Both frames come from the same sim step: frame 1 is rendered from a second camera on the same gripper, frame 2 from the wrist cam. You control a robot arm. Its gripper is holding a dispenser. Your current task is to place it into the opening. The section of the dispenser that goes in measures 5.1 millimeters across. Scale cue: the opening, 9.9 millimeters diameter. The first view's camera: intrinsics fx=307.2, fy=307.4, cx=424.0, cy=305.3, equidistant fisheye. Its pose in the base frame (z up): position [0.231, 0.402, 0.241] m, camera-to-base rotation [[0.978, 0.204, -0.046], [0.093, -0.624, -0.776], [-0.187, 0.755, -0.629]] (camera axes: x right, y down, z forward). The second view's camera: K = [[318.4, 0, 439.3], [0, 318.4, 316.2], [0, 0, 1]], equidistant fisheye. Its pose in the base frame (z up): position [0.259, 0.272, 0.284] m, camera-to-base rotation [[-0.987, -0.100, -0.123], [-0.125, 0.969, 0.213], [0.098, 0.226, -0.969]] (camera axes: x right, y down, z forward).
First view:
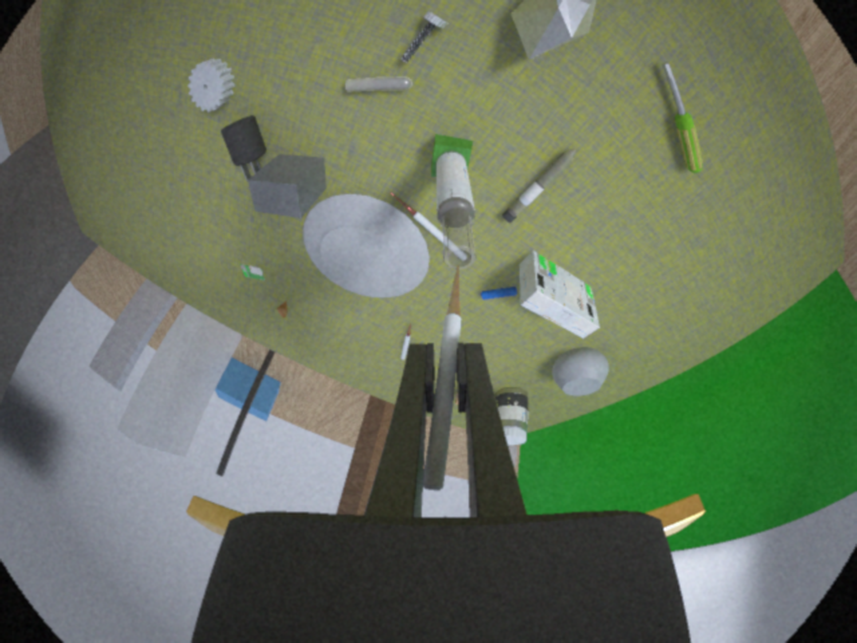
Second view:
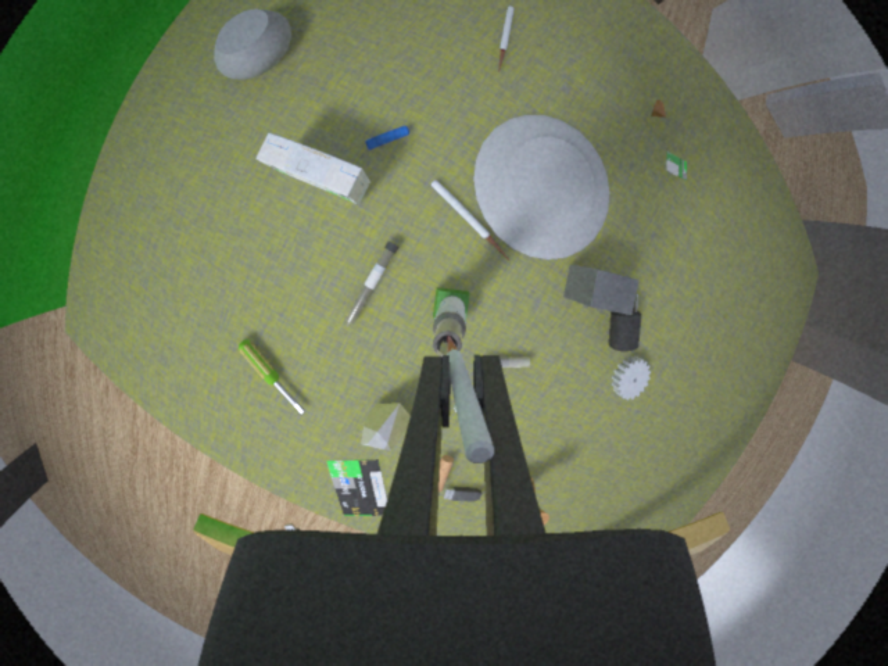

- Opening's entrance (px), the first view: (459, 258)
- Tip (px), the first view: (457, 266)
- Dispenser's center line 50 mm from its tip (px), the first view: (447, 370)
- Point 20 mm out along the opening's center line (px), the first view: (462, 294)
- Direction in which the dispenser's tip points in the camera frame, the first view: [0.14, -0.77, 0.63]
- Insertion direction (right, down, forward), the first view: [0.03, -0.78, 0.63]
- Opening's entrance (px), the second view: (447, 345)
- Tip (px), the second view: (448, 336)
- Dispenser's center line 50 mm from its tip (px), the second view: (460, 380)
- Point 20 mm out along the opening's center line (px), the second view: (445, 359)
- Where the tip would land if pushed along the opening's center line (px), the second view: (448, 336)
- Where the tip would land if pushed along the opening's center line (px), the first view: (457, 265)

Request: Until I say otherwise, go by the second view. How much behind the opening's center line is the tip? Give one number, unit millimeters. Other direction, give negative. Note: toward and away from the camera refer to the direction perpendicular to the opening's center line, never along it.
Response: -4.3

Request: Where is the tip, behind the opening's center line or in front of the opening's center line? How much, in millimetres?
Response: In front, 4.3 mm

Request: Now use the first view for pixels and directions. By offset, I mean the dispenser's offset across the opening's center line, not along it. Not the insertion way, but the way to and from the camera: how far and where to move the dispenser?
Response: 4.2 mm closer to the camera

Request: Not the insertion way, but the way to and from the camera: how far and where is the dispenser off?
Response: 4.2 mm too far from the camera
